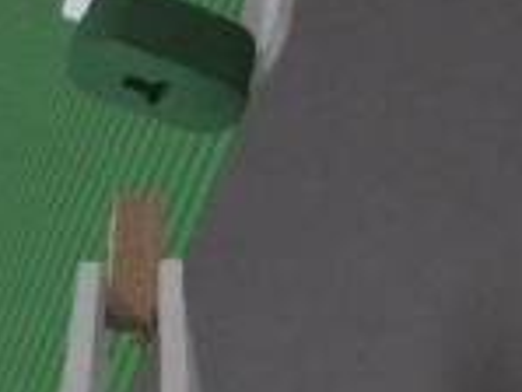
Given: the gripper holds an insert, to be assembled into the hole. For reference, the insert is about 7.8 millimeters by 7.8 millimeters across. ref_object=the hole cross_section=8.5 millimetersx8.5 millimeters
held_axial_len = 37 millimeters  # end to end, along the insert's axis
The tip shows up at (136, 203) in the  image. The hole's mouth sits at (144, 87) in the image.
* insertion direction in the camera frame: [0.16, -0.91, 0.39]
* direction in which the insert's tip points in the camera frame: [-0.02, -0.62, 0.78]
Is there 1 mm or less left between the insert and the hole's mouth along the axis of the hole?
no
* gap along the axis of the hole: 28.8 mm
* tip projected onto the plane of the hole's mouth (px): (163, 77)
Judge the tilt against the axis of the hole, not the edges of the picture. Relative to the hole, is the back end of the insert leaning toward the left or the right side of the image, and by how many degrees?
Toward the right side, 5 degrees
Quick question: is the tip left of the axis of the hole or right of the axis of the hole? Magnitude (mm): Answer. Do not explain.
right, 3.1 mm
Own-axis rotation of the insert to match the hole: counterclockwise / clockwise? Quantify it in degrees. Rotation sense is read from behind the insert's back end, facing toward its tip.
Can't tell exactly from this view: somewhere between 28° clockwise and 6° counterclockwise. I'd look again from closer, or from another side.
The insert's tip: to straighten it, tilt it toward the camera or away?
Toward, by 30°.
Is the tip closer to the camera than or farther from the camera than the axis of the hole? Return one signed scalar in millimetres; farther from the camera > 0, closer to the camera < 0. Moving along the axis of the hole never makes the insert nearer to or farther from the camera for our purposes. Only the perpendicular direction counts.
-4.4
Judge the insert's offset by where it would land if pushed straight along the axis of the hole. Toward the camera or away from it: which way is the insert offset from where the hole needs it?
Toward
